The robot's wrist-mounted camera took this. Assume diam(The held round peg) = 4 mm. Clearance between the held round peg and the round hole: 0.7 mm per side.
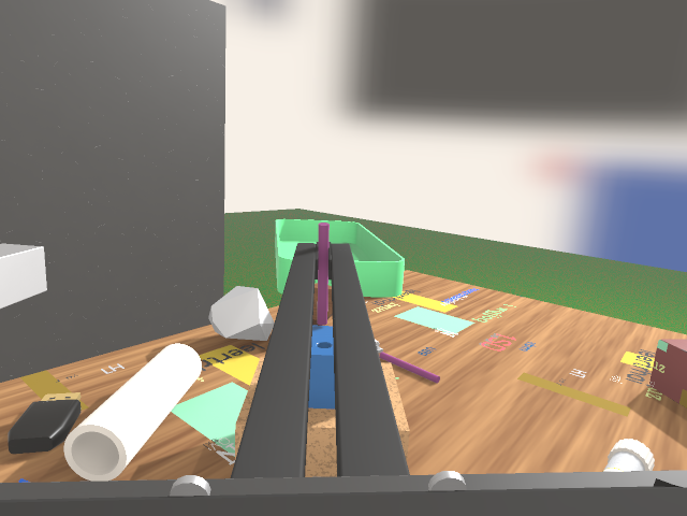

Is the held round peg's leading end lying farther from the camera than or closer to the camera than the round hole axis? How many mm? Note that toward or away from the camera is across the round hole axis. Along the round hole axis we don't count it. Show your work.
Tip at (322, 322), round hole at (324, 344)
Gap along the axis ≈ 1.4 mm
Pushed straight in, it lands at (322, 326)
Its miss has a component of 18.7 px farther from the camera
Scale that way ≈ 1.01 px/mm
Offset = 18.7 / 1.01 = 18.5 mm
Final answer: 18.5 mm farther
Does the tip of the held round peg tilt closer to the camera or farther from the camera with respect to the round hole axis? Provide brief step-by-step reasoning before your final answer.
If it were straight, the held round peg would be seen about 70° from end-on
It's seen about 61° from end-on
Its tail end leans 70 - 61 = 9° closer to the camera, so its tip points farther from the camera
Final answer: Farther
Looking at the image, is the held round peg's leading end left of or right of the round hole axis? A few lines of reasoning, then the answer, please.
Tip at (322, 322), round hole at (324, 344)
Gap along the axis ≈ 1.4 mm
Pushed straight in, it lands at (322, 326)
Its miss has a component of 2.8 px left
Scale that way ≈ 2.65 px/mm
Offset = 2.8 / 2.65 = 1.1 mm
Final answer: Left
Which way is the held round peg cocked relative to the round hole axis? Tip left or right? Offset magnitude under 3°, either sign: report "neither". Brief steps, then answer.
Tip at (322, 322)
30 mm back along its center line: (323, 252)
If it were straight, that would be at (326, 248)
The difference has a component of 2.6 px left
At about 2.64 px/mm, that's 2.6 / 2.64 = 1.0 mm
Its tail end leans asin(1.0 / 30) = 2° that way, so its tip points right
Final answer: neither
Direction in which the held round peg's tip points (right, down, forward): [-0.04, 0.93, 0.35]
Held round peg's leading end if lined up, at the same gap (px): (324, 341)
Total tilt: 9°
